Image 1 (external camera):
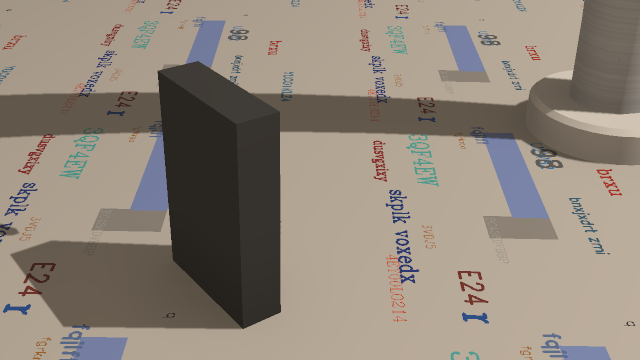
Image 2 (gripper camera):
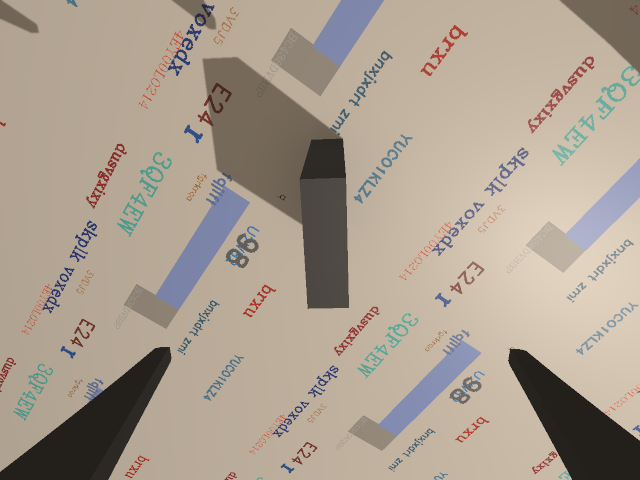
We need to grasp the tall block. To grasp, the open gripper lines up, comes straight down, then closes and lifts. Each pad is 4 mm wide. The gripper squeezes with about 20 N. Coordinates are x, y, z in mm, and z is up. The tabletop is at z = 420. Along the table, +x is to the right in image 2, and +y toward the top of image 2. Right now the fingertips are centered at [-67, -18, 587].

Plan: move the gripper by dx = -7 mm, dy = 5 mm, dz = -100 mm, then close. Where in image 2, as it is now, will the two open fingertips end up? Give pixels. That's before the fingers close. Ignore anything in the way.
[229, 208] and [415, 207]

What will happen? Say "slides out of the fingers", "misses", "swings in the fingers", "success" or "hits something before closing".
success

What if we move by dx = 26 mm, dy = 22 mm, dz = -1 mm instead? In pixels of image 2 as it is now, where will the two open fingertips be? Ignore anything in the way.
[270, 274] and [638, 273]

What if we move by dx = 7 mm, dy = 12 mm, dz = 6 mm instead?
[184, 325] and [556, 327]
